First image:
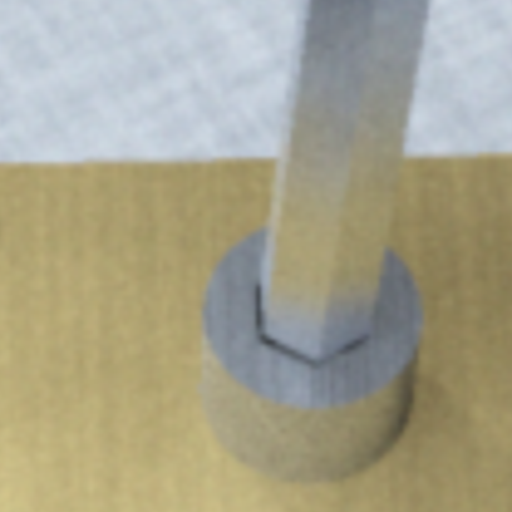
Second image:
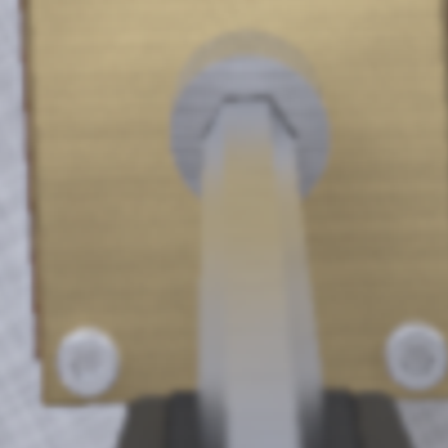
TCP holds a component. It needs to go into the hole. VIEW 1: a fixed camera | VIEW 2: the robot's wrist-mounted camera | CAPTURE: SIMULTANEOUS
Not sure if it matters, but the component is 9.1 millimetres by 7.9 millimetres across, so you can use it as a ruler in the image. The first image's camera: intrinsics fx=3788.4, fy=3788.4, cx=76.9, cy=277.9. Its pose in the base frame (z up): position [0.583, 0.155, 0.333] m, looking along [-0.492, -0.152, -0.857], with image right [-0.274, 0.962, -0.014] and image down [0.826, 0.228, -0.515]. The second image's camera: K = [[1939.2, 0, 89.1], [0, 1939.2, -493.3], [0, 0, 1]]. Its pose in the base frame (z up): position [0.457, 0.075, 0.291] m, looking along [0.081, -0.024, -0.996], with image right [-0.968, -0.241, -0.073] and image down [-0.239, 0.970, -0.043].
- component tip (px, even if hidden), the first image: [314, 312]
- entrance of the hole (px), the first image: [312, 312]
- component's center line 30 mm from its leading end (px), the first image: [350, 84]
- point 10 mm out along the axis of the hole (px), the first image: [318, 241]
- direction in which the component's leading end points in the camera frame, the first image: [-0.03, 0.52, 0.85]
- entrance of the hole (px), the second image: [249, 136]
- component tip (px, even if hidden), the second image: [247, 138]
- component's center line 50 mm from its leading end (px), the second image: [258, 350]
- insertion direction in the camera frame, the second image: [0.07, 0.04, 1.00]
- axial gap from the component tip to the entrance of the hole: 0 mm
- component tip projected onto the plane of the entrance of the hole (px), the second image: [247, 137]
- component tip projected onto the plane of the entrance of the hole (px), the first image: [314, 314]

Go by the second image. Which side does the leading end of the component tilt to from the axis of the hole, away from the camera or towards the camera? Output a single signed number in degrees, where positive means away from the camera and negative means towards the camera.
-2
